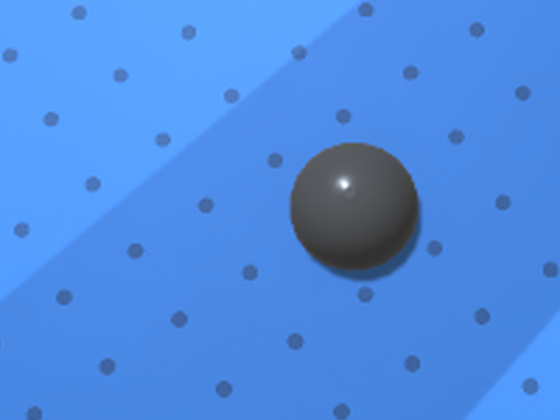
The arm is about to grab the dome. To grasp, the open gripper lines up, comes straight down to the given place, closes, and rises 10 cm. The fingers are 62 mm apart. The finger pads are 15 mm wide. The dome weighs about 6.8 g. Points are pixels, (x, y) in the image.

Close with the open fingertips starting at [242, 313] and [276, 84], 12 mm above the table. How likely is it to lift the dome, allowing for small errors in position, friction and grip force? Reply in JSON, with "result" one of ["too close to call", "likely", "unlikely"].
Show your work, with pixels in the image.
Way in: clear.
Between the pads: nothing. They close 4 mm to the side of it.
Answer: {"result": "unlikely"}
